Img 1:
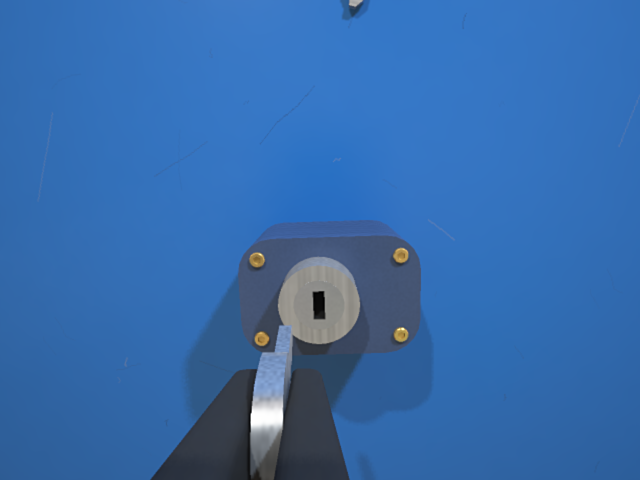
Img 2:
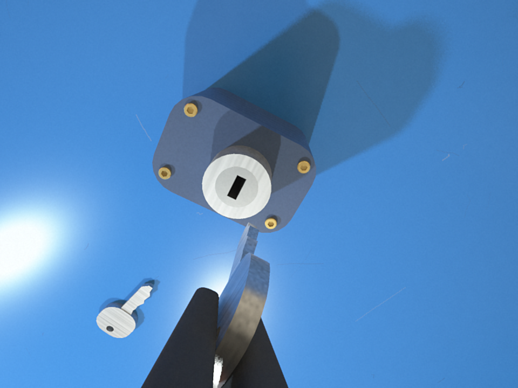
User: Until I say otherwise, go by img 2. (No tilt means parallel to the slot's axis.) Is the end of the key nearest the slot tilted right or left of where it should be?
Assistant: right
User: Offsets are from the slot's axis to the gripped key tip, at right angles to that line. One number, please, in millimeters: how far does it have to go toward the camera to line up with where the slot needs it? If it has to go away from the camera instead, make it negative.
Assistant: +1.8 mm
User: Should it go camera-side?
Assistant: Yes.
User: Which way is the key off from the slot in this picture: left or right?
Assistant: right
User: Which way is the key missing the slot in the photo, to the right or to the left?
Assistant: It's missing it to the right.
